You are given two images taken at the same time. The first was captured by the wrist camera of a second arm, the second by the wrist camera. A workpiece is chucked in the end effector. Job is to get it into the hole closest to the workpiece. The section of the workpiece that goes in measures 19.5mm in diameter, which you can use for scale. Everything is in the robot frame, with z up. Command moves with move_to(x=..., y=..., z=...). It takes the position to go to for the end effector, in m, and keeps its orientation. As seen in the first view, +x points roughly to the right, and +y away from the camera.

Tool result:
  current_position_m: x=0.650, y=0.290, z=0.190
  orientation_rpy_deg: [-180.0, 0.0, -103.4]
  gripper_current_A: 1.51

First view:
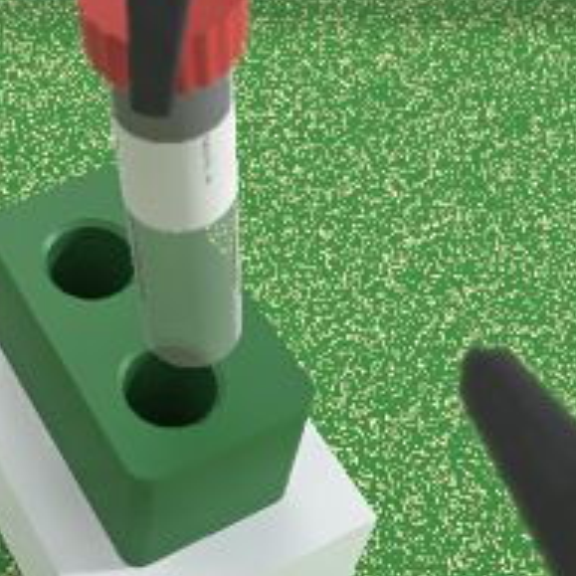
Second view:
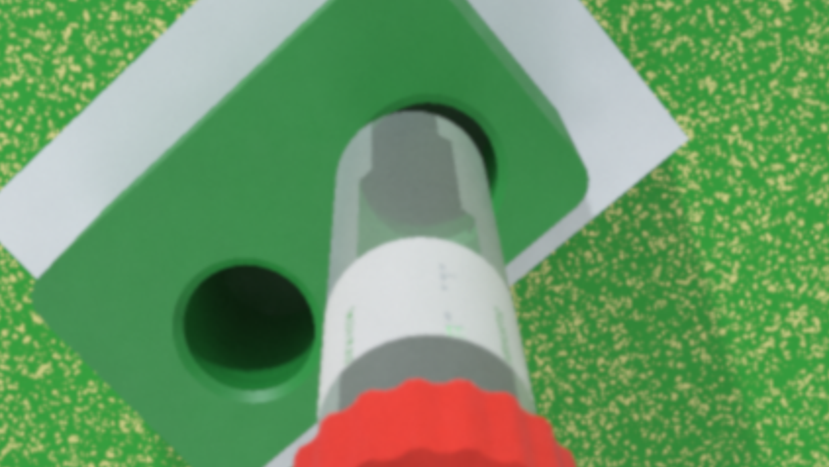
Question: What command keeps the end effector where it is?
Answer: move_to(x=0.650, y=0.290, z=0.190)

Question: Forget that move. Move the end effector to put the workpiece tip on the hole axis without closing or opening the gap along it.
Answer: move_to(x=0.647, y=0.288, z=0.190)
